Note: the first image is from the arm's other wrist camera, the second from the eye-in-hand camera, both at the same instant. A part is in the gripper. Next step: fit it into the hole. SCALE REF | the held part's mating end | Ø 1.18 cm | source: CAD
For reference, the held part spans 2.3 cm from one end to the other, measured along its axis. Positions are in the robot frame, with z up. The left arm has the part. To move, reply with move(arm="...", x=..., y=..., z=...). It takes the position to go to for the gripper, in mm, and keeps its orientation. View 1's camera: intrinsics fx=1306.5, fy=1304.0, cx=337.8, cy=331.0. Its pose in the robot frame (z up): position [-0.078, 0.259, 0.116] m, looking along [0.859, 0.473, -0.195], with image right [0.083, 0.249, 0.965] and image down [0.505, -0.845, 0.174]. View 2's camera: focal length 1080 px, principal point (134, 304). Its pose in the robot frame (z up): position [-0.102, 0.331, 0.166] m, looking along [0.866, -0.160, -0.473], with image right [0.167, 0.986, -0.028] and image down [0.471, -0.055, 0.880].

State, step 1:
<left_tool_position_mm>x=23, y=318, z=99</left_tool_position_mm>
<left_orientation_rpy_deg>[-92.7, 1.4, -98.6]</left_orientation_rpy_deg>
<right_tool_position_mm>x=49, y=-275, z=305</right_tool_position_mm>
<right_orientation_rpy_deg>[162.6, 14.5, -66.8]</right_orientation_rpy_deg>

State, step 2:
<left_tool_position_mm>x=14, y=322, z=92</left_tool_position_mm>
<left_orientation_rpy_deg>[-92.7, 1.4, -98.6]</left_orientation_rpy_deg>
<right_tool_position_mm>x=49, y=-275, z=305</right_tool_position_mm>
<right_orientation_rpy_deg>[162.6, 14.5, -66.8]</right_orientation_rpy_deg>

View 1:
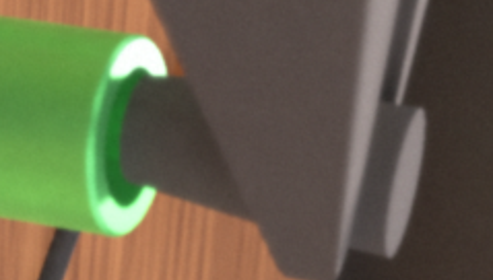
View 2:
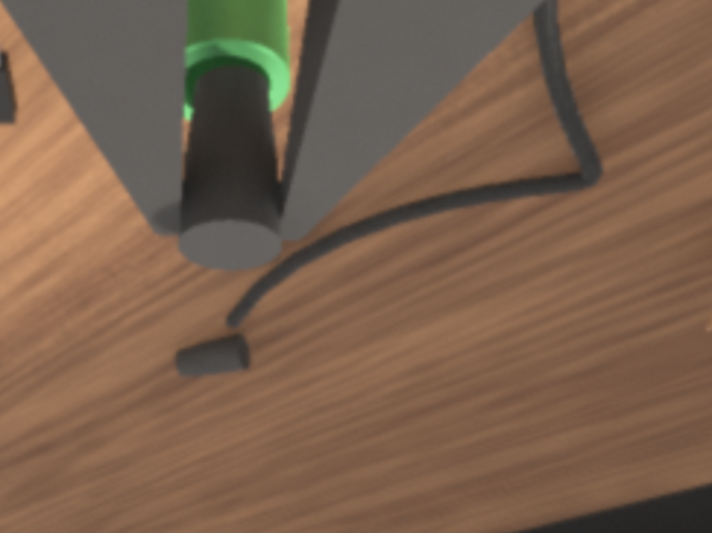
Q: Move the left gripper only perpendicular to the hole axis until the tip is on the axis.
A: move(arm="left", x=14, y=321, z=92)
